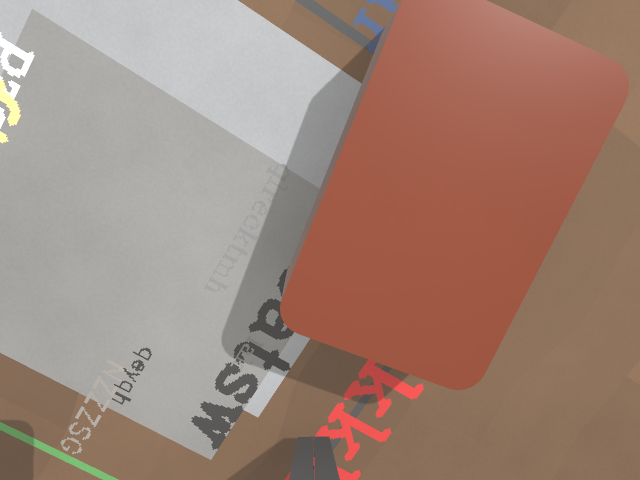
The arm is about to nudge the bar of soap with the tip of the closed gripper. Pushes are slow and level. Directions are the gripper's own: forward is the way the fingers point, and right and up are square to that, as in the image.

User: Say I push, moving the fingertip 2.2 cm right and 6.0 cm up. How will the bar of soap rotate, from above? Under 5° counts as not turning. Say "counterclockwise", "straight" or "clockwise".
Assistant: straight

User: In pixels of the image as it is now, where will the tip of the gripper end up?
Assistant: (386, 275)
